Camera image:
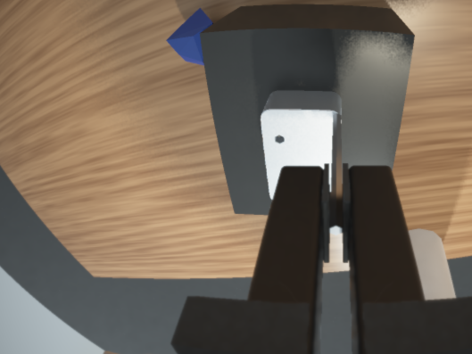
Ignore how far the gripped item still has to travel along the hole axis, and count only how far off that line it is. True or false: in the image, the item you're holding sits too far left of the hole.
False
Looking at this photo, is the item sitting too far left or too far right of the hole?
It's sitting too far right.
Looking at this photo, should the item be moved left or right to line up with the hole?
It should be moved left.
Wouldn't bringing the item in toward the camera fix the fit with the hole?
No
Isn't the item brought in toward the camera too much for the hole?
Yes
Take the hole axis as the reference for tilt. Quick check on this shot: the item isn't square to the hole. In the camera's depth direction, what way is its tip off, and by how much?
Away from the camera, 2°
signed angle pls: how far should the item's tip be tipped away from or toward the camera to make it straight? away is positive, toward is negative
-2°
